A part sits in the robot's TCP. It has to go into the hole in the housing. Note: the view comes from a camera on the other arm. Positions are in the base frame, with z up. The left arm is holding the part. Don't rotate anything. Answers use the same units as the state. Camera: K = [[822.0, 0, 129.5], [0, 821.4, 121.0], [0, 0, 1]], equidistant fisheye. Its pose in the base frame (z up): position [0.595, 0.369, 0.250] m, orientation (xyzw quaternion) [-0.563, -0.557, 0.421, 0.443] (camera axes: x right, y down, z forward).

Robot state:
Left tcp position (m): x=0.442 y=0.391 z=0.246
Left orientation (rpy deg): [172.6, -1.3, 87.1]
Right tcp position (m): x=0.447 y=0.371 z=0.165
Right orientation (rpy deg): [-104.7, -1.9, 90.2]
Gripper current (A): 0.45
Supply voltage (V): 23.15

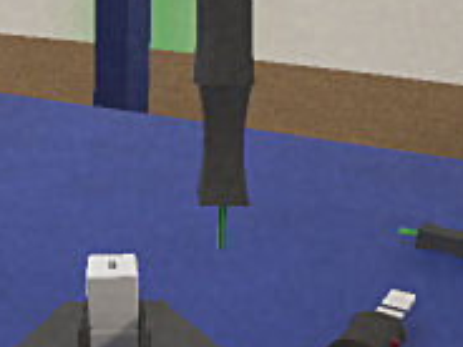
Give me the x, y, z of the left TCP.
x=0.442 y=0.391 z=0.246
